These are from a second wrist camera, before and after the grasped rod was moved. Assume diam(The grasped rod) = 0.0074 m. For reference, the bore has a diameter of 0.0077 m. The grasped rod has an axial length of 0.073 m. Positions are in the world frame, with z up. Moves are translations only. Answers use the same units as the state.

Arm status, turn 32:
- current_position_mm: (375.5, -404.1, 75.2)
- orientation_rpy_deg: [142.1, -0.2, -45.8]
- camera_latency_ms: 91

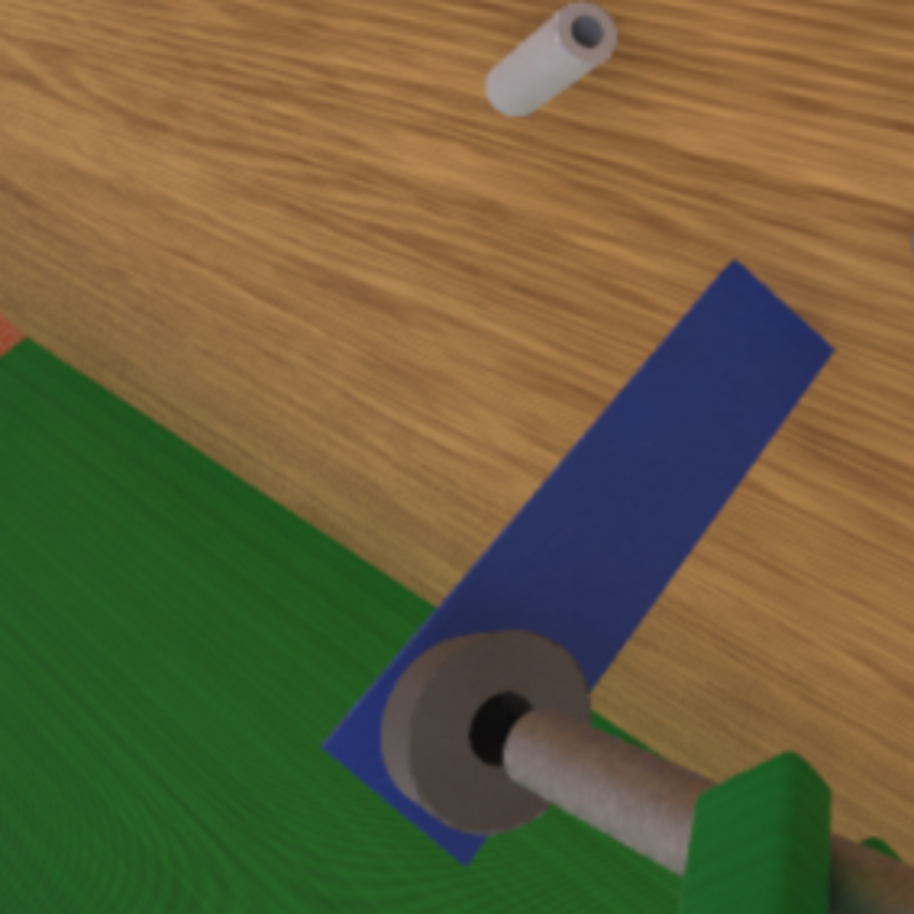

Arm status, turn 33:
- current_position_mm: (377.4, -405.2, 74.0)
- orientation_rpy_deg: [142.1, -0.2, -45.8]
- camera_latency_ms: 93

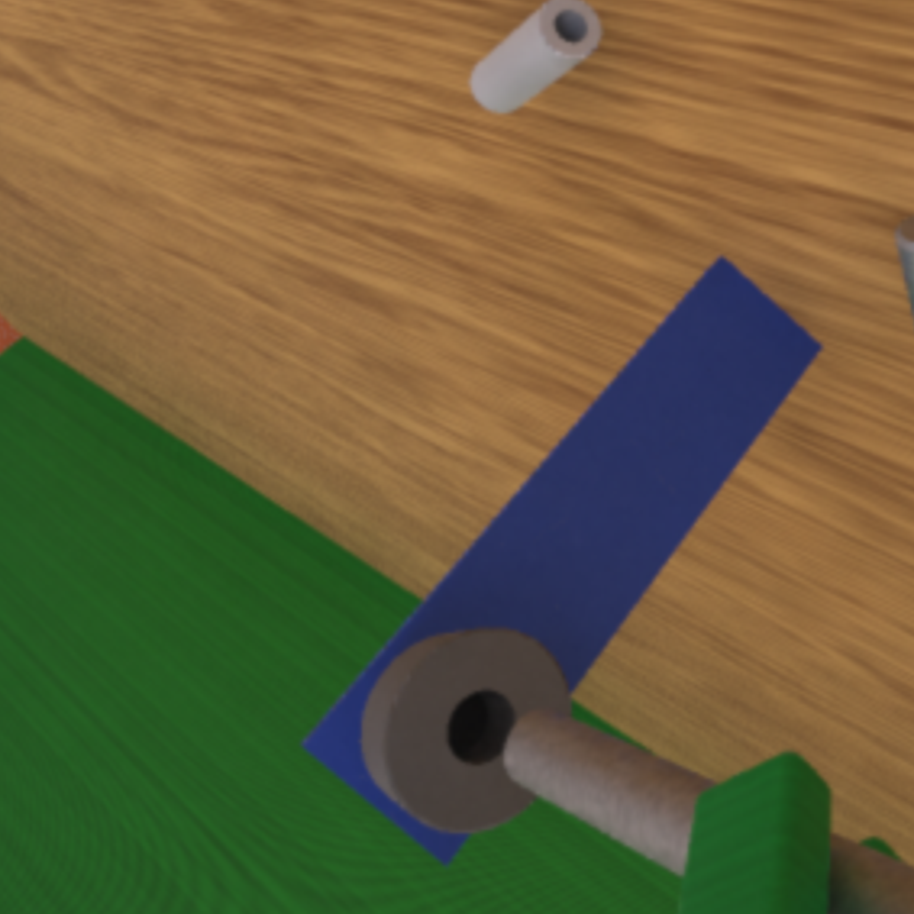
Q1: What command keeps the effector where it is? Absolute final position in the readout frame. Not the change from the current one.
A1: (377.4, -405.2, 74.0)
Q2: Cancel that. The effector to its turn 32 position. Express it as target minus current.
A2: (-1.9, 1.1, 1.2)
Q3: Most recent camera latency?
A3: 93 ms
